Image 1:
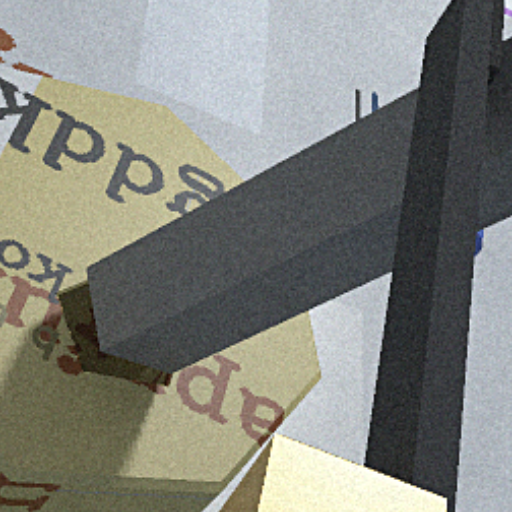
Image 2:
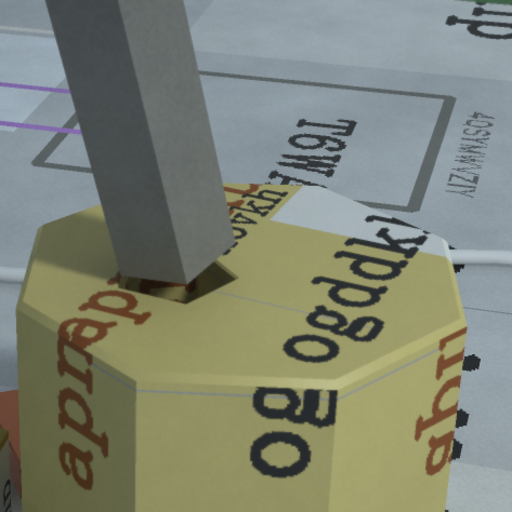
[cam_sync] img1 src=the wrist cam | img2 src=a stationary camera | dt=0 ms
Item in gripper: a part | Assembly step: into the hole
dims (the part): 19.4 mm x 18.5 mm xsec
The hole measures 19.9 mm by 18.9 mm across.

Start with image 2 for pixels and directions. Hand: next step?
Tilt the part's back end 12° right and 11° away from the camera, pivoting on its lower end. Then slide it straight in.
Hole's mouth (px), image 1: [125, 326]
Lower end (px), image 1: [141, 308]
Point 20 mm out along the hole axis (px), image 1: [192, 248]
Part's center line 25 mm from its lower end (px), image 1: [261, 247]
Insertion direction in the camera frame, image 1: [-0.61, 0.61, 0.50]
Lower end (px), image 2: [174, 248]
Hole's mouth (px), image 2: [173, 273]
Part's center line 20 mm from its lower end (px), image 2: [149, 149]
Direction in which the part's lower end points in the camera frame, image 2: [0.24, 0.76, 0.60]
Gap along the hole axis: 4.7 mm
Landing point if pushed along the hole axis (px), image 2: [173, 273]
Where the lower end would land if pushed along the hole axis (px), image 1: [126, 326]
